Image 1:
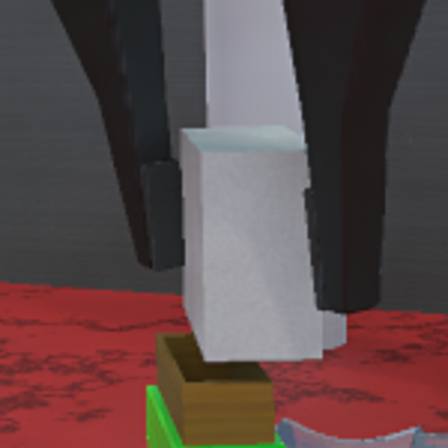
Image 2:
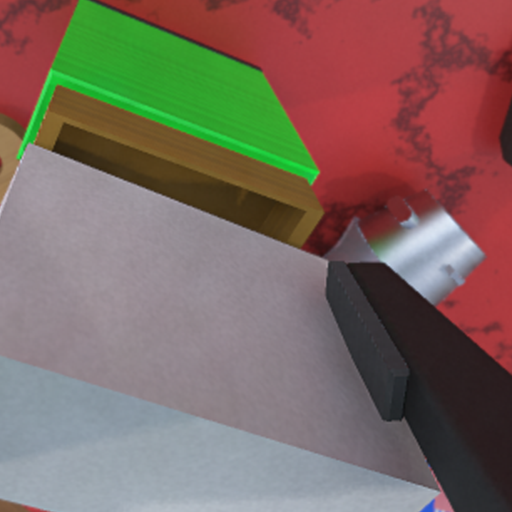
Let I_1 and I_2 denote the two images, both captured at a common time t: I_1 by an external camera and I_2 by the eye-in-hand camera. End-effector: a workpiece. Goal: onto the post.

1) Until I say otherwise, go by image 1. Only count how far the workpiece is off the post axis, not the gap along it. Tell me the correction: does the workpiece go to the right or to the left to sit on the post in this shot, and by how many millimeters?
To the left, 7 millimeters

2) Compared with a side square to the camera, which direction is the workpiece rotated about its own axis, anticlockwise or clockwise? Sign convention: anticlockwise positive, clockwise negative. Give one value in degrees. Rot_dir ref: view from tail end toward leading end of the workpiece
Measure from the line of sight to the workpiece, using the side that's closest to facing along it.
+5

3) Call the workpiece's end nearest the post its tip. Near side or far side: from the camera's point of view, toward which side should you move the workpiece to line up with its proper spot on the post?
Near side

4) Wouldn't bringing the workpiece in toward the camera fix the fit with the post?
Yes

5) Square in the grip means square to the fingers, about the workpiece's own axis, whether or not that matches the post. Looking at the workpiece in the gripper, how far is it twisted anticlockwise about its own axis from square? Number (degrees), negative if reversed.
-27

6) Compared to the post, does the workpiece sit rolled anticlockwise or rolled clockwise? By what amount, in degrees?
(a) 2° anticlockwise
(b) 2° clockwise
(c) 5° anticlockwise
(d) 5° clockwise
b
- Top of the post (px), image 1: x=210, y=356
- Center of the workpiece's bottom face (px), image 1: x=248, y=332
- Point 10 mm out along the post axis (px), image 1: x=209, y=299
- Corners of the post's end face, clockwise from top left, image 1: x=155, y=333, x=234, y=331, x=273, y=383, x=182, y=385
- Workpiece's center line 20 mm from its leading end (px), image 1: x=246, y=219
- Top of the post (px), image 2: x=173, y=200
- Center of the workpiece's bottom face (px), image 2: x=161, y=249
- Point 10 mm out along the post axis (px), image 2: x=177, y=242
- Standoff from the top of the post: 4 mm
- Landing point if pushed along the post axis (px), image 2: x=160, y=234
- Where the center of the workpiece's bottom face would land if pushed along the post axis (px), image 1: x=248, y=354
